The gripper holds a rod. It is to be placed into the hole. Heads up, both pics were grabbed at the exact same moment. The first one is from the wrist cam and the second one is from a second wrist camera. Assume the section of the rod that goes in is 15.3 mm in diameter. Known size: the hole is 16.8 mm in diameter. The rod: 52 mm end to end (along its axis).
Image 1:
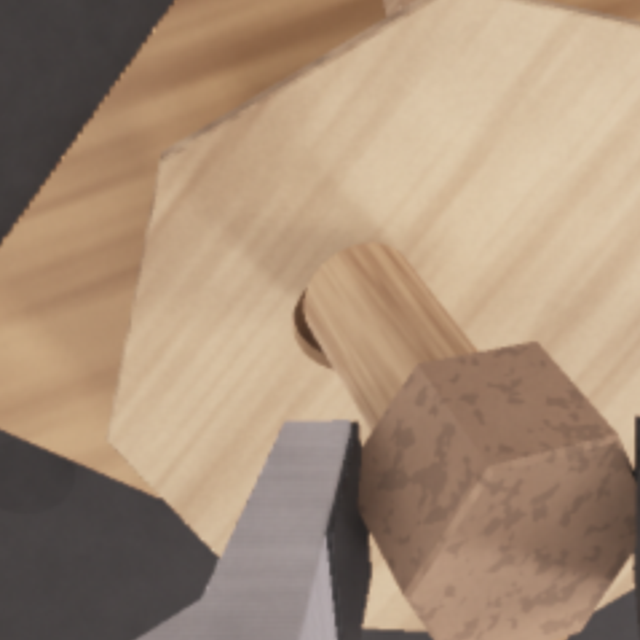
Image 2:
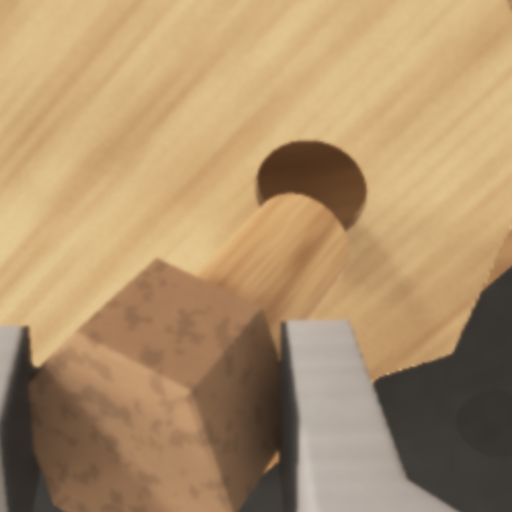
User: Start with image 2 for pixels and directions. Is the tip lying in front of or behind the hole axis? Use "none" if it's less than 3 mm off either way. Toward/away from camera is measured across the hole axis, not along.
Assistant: behind

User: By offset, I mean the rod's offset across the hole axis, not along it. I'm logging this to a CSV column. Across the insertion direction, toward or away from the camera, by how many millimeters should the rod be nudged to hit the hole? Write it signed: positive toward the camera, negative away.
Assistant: 7

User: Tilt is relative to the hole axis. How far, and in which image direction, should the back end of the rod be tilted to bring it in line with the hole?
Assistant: 18° to the right

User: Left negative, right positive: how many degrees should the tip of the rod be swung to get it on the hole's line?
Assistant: -18°
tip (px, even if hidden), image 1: (354, 286)
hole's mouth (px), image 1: (354, 320)
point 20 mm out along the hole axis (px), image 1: (360, 413)
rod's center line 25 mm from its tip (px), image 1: (428, 394)
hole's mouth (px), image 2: (310, 190)
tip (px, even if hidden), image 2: (305, 235)
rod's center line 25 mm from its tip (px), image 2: (230, 322)
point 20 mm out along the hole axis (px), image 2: (297, 265)
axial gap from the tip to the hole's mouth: 2 mm
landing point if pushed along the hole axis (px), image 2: (306, 228)
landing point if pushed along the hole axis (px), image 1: (353, 278)

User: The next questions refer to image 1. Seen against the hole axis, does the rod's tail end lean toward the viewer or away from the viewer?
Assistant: away

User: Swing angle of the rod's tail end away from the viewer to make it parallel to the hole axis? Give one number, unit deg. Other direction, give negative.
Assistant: -2
